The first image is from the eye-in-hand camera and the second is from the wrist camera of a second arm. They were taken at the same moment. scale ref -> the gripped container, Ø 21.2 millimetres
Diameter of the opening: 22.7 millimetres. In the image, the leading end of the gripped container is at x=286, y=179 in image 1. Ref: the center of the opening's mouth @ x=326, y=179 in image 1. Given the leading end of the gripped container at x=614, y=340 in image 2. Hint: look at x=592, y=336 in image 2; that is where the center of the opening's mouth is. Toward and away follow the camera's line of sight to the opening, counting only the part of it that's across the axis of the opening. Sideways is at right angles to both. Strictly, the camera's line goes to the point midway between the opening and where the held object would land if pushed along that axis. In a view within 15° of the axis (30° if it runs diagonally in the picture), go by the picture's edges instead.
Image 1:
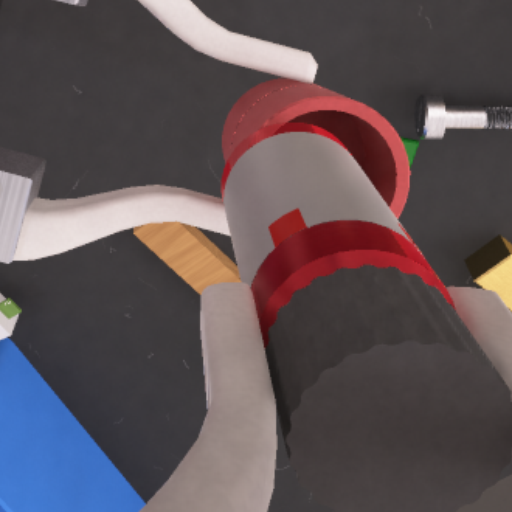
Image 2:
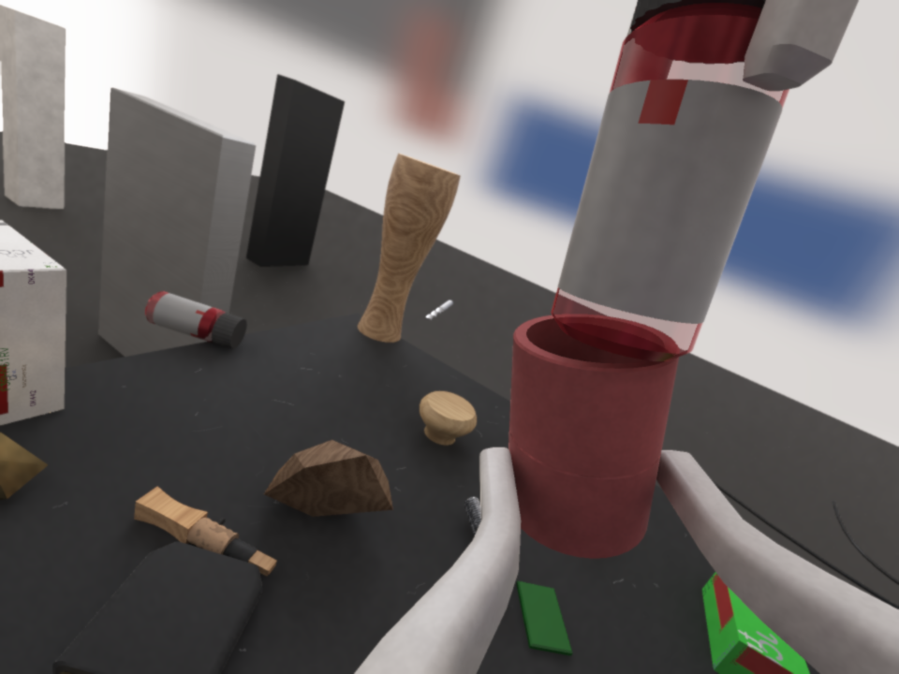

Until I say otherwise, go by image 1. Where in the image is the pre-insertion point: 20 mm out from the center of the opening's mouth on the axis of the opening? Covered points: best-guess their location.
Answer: x=361, y=211

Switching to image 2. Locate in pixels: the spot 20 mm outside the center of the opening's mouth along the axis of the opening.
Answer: x=605, y=217

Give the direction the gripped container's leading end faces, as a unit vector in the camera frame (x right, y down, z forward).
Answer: [-0.19, 0.94, 0.28]

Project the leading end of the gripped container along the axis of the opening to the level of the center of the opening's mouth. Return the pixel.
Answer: x=613, y=351

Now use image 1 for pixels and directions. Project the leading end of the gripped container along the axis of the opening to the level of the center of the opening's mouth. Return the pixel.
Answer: x=284, y=177

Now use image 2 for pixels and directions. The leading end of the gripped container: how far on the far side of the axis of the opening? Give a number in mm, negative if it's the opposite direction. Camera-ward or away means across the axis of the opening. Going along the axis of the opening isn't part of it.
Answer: -5.8

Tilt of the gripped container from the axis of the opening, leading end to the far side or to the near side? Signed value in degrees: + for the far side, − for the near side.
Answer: -7.1

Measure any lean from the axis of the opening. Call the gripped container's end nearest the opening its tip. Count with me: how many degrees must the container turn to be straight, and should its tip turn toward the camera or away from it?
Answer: 7.1 degrees, away from the camera.

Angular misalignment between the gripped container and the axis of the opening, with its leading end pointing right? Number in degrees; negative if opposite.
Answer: -9.4

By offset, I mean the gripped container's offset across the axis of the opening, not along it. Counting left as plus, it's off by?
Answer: -3.5 mm

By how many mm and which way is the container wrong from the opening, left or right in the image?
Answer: 3.5 mm right

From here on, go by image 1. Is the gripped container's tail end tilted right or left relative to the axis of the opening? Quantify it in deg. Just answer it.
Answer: 0.8° right

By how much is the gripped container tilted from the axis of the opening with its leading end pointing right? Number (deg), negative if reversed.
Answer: -0.8

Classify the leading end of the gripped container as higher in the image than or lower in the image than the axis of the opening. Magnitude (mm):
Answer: 0.2 mm higher
